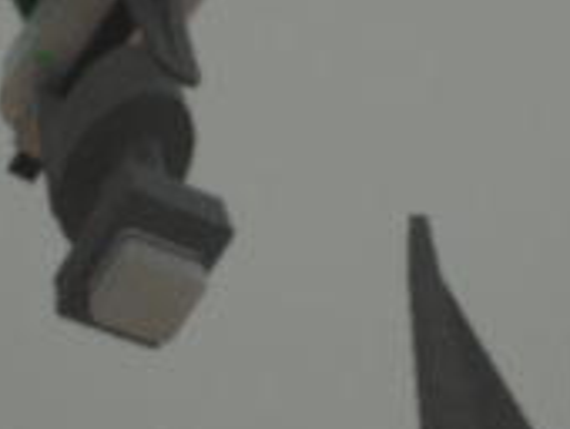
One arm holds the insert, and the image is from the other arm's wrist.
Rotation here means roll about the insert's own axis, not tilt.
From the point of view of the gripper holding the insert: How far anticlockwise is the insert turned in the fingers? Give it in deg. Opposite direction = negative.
-3

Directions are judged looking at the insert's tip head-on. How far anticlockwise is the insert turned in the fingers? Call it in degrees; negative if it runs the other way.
3
